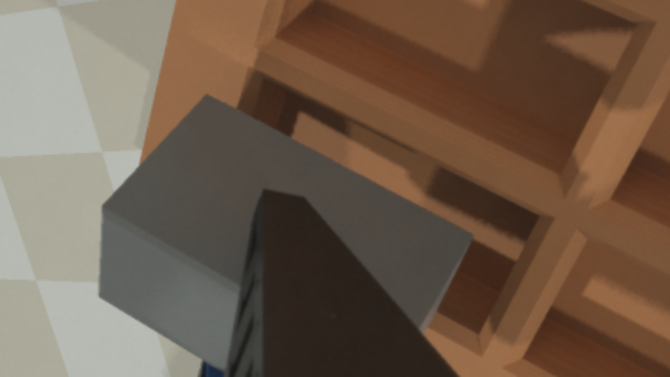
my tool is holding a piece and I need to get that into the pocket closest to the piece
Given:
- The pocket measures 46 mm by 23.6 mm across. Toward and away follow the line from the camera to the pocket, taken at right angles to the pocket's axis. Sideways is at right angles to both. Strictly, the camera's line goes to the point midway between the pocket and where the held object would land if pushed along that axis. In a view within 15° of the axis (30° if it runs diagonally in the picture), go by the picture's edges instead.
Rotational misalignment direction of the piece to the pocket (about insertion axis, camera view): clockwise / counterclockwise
clockwise

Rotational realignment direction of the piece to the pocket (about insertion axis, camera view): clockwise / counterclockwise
counterclockwise

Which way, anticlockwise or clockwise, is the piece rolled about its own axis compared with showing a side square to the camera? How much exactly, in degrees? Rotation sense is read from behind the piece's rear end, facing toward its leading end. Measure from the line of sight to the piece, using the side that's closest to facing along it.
Anticlockwise, 12°

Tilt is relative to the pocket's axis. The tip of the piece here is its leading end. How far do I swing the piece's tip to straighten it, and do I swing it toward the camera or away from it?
15°, away from the camera

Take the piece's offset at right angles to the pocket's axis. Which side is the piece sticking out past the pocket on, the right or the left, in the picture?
left

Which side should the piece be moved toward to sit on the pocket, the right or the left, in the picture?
right

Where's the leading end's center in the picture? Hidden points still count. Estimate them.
(324, 204)

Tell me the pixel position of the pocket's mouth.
(366, 211)

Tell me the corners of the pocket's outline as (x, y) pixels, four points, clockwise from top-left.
(256, 82), (536, 221), (475, 341), (221, 203)

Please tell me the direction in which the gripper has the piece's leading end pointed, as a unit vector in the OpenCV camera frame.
[0.51, -0.62, 0.60]

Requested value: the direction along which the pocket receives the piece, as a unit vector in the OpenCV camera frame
[0.48, -0.41, 0.77]

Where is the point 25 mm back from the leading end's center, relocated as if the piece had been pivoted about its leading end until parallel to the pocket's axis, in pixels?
(244, 285)

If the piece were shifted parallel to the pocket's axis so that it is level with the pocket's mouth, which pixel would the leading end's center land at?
(338, 189)
